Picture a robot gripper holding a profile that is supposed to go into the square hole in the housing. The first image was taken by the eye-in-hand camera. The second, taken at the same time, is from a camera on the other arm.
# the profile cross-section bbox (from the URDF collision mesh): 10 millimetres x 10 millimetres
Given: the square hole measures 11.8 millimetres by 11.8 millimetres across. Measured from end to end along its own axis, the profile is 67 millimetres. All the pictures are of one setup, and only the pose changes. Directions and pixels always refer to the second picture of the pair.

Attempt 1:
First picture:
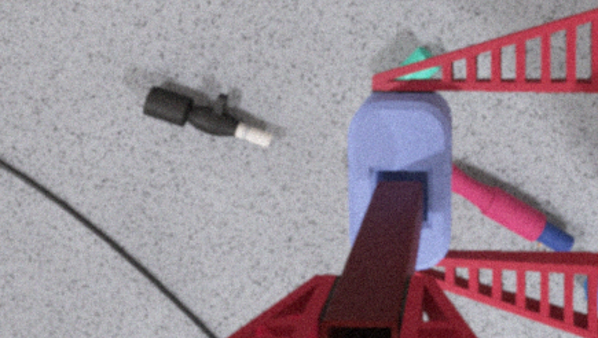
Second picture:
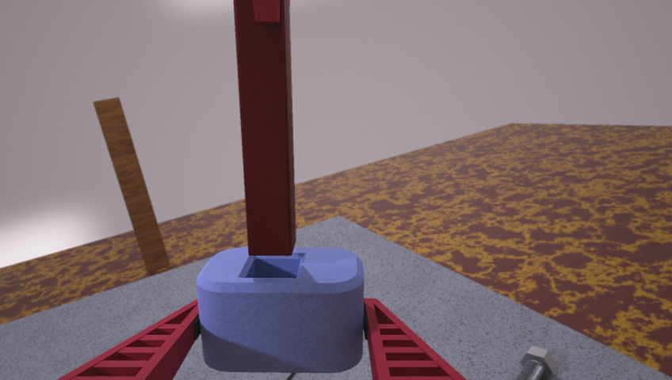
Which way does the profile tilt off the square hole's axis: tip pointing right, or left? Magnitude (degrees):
0°
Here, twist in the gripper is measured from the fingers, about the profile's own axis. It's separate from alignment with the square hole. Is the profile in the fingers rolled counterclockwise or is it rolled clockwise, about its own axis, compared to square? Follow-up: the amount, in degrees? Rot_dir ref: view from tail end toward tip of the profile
0°
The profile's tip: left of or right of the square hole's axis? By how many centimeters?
0.00 cm
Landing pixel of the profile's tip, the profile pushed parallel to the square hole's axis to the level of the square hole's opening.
(273, 264)
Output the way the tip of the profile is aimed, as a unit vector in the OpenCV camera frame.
[0.00, 0.96, 0.26]

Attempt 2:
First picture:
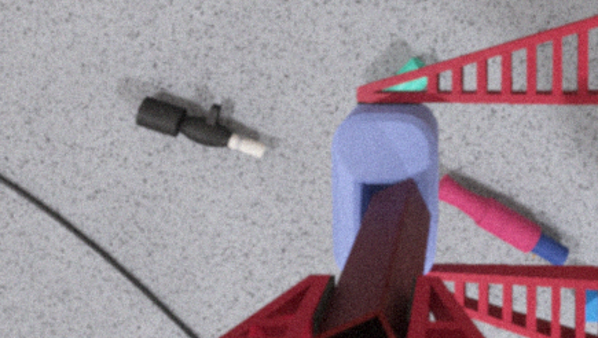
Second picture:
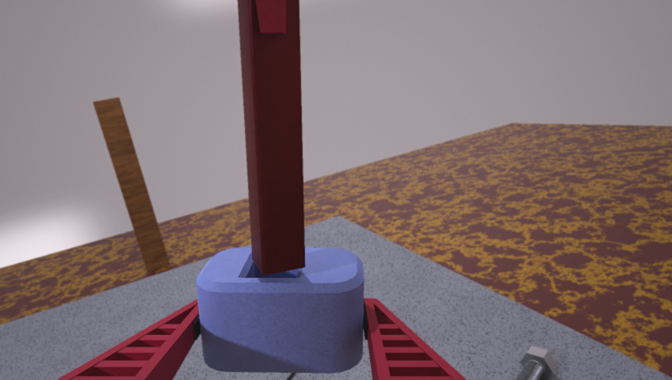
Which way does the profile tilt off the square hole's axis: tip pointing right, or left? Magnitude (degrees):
0°
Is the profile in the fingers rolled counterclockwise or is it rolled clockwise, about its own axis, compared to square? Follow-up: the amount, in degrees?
Counterclockwise, 26°
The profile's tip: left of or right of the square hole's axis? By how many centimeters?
Right, 0.10 cm
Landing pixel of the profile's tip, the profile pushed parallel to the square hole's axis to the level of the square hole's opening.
(278, 271)
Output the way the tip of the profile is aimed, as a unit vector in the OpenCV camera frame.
[0.00, 0.96, 0.26]

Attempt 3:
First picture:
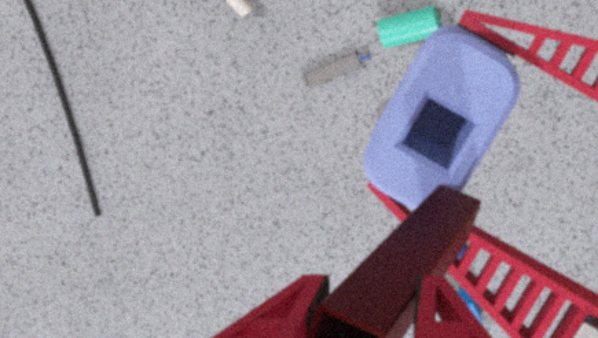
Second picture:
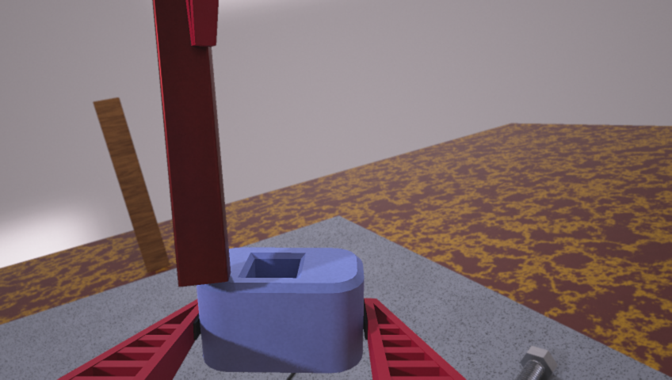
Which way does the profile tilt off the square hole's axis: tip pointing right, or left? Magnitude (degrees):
Right, 1°
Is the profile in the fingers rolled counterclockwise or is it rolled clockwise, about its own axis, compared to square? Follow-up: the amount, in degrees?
Clockwise, 18°
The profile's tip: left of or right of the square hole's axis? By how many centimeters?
Left, 1.52 cm
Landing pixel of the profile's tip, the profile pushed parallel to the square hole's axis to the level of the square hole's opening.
(206, 286)
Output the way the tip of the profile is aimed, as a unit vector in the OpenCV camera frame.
[0.08, 1.00, 0.04]

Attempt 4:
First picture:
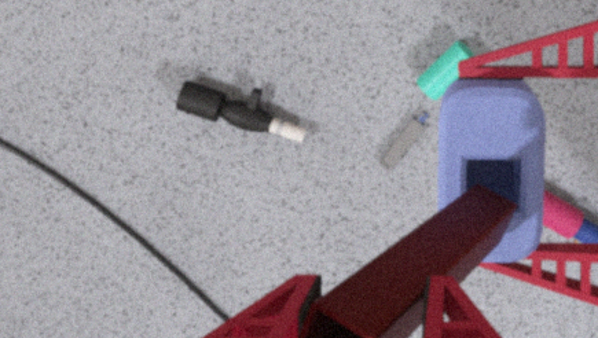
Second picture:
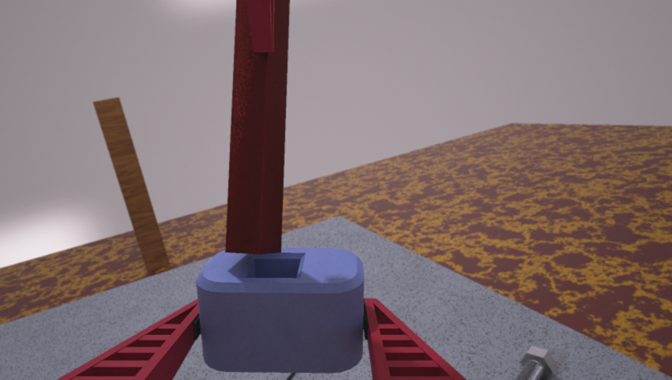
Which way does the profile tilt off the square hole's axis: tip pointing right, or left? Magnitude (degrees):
Left, 5°
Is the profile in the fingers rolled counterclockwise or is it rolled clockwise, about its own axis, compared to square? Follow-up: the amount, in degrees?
Clockwise, 23°
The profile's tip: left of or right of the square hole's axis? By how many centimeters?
Left, 0.46 cm
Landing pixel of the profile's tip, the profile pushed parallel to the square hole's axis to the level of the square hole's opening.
(254, 262)
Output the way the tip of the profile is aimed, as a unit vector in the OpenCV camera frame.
[-0.02, 1.00, -0.08]

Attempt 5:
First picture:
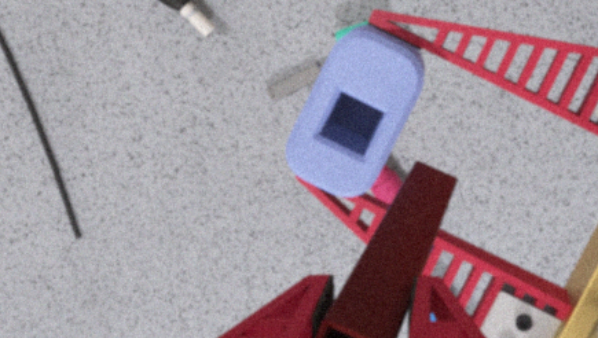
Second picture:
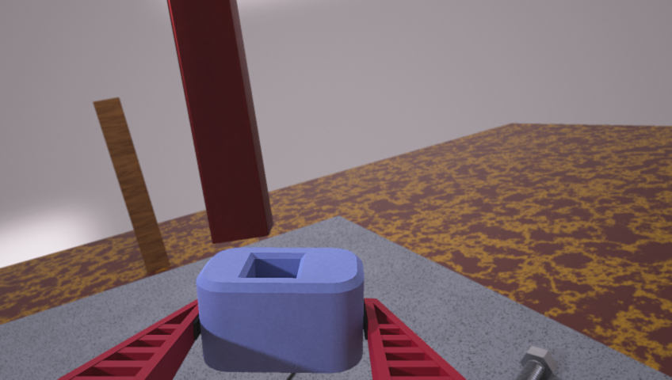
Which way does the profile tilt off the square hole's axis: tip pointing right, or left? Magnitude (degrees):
Right, 6°
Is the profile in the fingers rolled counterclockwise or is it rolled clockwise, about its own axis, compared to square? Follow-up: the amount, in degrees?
Clockwise, 22°
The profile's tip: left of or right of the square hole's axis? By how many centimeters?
Left, 0.57 cm
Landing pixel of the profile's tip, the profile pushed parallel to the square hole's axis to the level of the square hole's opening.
(249, 309)
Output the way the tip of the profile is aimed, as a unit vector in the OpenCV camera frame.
[0.14, 0.98, 0.15]

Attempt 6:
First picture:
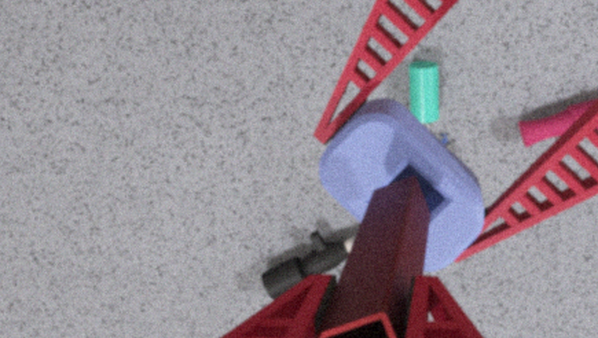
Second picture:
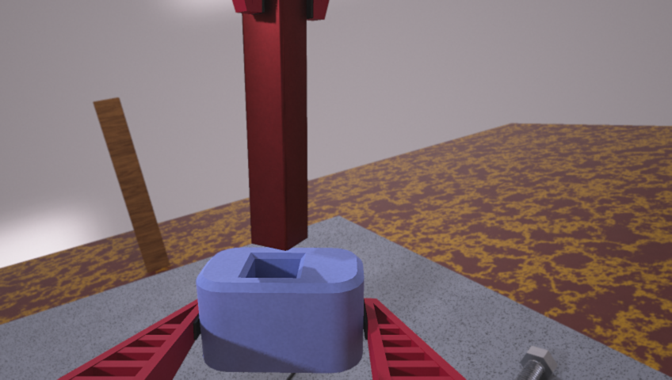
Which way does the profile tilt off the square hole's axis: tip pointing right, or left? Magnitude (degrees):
Left, 1°
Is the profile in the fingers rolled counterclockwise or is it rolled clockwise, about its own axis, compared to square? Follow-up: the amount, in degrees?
Counterclockwise, 21°
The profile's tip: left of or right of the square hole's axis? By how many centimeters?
Right, 0.17 cm
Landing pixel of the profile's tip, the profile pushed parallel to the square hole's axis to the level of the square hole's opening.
(281, 264)
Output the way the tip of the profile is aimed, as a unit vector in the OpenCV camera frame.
[-0.01, 0.97, 0.26]
